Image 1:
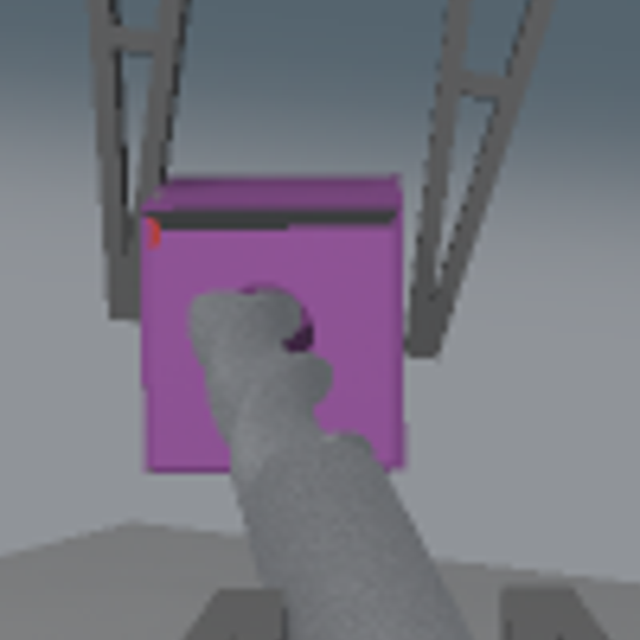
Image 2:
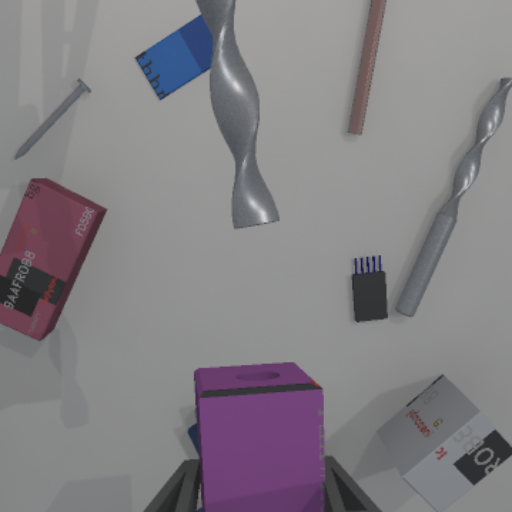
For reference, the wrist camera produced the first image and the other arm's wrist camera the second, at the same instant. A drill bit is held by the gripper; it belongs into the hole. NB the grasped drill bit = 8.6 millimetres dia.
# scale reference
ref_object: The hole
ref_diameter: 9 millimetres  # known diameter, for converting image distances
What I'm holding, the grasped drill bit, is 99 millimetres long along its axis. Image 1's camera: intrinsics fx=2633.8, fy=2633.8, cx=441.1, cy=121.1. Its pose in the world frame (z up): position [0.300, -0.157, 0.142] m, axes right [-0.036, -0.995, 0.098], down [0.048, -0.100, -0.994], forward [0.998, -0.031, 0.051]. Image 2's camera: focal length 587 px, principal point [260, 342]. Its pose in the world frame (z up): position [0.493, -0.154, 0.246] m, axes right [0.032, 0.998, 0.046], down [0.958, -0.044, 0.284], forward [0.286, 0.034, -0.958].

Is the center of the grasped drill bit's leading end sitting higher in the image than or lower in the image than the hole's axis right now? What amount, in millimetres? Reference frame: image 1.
Higher, 6.1 mm
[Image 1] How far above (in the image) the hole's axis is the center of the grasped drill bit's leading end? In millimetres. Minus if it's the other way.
6.1
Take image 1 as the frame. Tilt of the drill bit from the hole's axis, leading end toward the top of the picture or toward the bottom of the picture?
Up
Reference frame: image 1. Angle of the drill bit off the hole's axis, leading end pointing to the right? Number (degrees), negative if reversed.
-8
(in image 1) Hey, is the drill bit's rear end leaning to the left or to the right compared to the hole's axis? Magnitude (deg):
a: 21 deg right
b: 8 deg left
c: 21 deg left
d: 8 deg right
d
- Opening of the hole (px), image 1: [262, 334]
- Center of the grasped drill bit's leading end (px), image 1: [242, 318]
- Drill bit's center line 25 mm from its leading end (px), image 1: [272, 391]
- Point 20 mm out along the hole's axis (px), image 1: [251, 374]
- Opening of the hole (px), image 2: [257, 375]
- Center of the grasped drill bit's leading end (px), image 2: [256, 224]
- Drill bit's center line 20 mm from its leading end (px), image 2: [237, 113]
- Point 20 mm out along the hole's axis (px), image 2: [253, 276]
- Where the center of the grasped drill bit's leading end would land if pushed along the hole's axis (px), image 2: [262, 382]
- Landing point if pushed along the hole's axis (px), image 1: [260, 265]
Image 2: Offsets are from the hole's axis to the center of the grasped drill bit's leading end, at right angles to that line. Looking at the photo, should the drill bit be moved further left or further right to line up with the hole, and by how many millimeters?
Further left, 0.9 mm
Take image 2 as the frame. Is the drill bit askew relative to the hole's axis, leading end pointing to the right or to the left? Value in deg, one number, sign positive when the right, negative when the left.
8
